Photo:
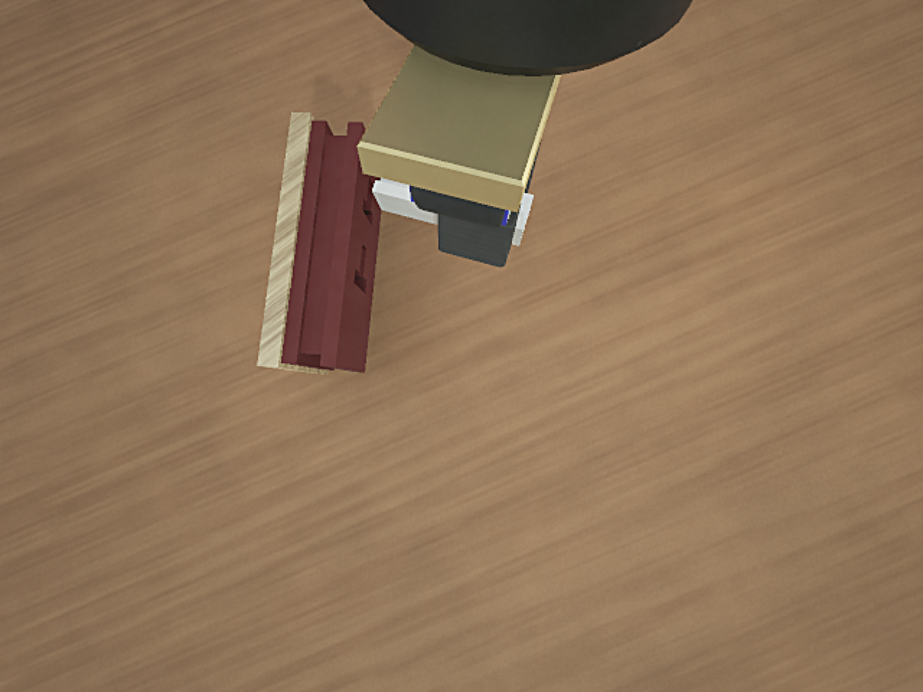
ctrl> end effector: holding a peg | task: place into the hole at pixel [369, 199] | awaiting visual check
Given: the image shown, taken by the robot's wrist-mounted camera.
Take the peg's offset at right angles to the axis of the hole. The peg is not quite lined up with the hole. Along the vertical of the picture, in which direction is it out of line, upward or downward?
Upward

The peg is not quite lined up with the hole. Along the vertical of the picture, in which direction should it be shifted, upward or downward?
Downward

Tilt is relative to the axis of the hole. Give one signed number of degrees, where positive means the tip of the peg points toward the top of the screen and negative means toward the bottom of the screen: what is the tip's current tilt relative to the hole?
10.6

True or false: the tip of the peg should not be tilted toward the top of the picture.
True

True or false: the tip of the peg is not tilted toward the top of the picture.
False

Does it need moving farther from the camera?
Yes.

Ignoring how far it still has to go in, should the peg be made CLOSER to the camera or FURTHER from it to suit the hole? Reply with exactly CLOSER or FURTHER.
FURTHER

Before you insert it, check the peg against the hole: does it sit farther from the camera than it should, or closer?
Closer

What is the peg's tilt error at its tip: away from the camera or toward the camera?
The tip is off by 7.0° away from the camera.

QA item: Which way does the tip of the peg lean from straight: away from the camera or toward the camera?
The tip leans 7.0° away from the camera.

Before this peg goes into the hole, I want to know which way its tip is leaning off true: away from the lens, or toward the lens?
Away from the lens
